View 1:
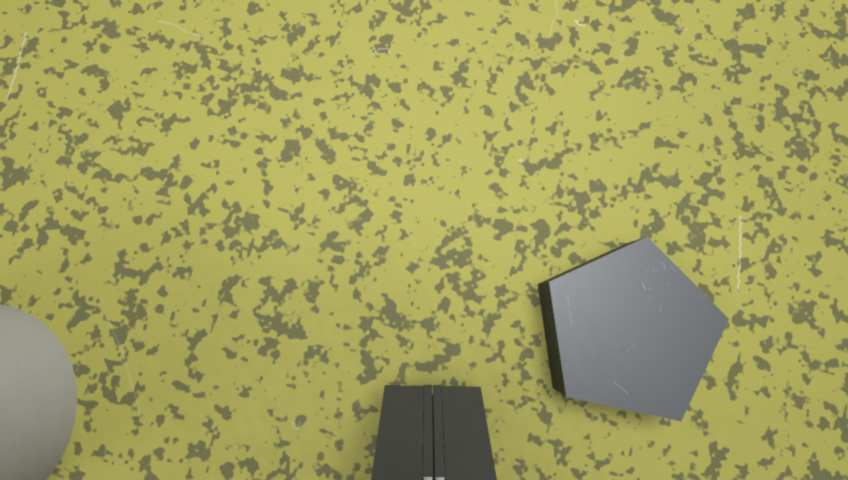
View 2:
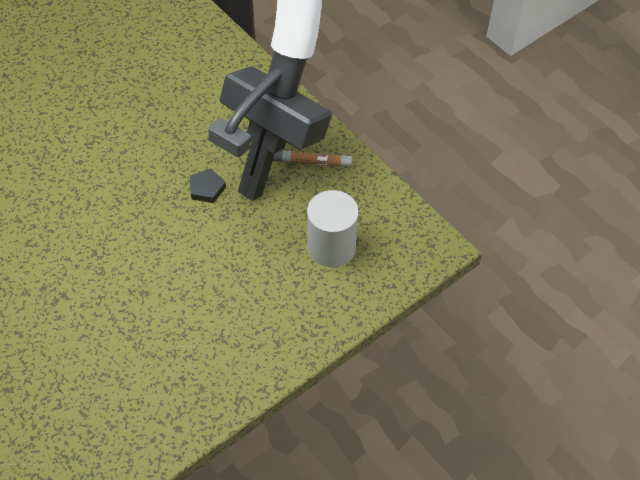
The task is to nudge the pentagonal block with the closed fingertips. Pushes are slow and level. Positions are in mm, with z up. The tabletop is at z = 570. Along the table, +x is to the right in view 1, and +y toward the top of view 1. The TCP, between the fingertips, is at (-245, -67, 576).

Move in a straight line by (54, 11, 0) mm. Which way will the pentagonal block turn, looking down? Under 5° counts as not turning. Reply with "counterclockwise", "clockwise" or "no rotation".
counterclockwise
